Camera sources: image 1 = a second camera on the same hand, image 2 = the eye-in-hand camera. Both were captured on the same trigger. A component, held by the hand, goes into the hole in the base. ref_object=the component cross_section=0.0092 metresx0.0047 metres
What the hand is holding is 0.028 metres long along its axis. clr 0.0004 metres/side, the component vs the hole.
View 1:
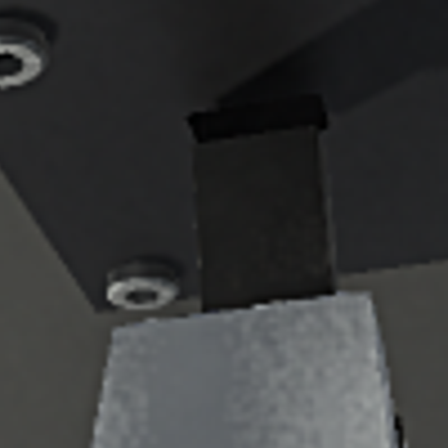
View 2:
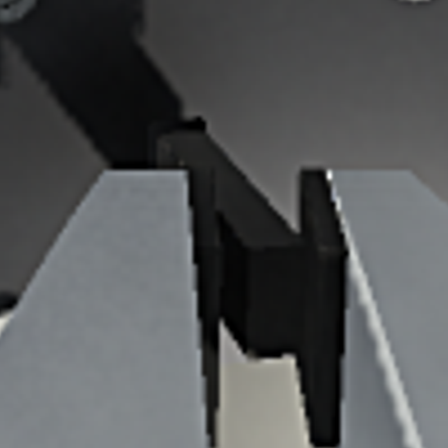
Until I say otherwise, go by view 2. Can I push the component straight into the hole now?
Yes. It's lined up and straight, so slide it straight in.

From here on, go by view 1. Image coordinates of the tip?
(259, 150)

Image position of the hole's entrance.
(258, 121)

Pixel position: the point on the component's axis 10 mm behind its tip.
(268, 274)

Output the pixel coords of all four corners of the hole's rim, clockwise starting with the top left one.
(184, 114), (319, 92), (331, 129), (200, 150)

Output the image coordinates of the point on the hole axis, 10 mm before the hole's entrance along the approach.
(269, 242)

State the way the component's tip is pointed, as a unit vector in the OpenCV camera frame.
[-0.07, -0.95, 0.31]

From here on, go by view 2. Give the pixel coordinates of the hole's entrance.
(177, 170)

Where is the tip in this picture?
(181, 181)

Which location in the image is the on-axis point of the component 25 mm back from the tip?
(264, 286)

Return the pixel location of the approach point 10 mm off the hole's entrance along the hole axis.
(205, 207)

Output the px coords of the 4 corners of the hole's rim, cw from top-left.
(148, 120), (206, 116), (205, 219), (148, 224)

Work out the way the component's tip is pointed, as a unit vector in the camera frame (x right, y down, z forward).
[-0.24, -0.29, 0.93]

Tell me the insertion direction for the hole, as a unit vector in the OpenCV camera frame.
[-0.23, -0.28, 0.93]

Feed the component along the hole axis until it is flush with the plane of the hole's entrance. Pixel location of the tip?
(174, 172)

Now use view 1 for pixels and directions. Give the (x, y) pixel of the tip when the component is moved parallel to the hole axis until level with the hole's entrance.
(256, 120)
